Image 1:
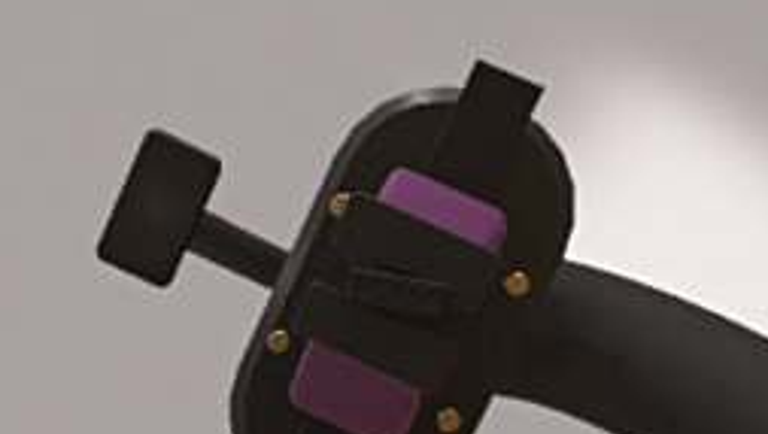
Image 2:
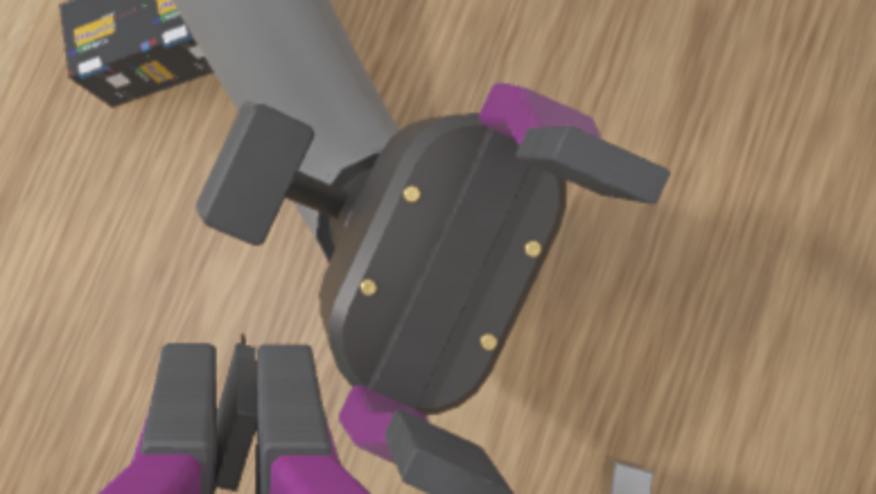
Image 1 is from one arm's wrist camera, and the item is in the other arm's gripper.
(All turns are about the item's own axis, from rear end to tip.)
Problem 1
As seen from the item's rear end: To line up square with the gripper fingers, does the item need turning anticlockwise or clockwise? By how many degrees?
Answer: anticlockwise, 14°
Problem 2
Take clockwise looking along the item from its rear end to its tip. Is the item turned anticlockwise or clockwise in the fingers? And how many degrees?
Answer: clockwise, 14°
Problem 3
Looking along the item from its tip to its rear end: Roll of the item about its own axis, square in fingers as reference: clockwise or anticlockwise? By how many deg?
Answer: anticlockwise, 14°
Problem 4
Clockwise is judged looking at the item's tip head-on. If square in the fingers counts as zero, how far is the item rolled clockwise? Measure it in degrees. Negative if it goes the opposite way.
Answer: -14
